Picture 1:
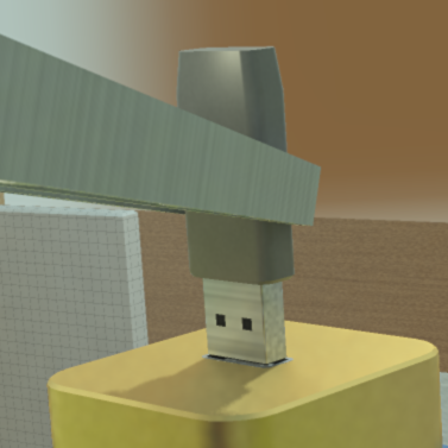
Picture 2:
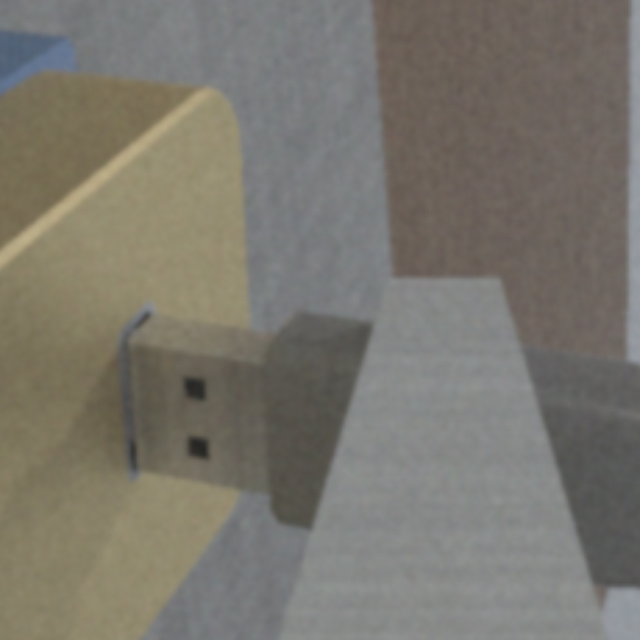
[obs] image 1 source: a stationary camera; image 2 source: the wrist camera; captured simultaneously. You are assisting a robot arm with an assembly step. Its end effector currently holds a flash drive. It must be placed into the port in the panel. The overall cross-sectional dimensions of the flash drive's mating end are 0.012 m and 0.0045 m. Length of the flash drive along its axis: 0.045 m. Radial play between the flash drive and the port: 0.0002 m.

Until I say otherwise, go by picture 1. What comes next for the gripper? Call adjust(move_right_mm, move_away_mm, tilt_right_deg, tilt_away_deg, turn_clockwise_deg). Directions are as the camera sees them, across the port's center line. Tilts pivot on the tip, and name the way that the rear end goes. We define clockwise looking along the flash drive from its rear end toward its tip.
adjust(0.0, 0.0, 0, 0, 0)
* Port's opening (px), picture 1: [247, 358]
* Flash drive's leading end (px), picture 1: [247, 357]
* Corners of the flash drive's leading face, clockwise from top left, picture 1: [207, 355], [228, 348], [287, 358], [266, 365]
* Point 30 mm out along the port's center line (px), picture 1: [233, 154]
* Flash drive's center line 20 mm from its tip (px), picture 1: [237, 222]
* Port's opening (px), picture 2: [141, 391]
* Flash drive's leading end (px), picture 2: [143, 392]
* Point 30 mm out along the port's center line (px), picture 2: [507, 453]
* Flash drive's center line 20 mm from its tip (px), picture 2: [381, 433]
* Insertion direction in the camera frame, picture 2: [-0.96, -0.10, 0.27]
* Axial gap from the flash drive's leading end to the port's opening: 0.2 mm
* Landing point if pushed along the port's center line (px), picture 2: [141, 391]
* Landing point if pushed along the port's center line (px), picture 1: [247, 358]
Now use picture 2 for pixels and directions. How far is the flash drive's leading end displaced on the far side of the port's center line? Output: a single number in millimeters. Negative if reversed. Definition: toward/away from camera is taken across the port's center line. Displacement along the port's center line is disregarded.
0.0
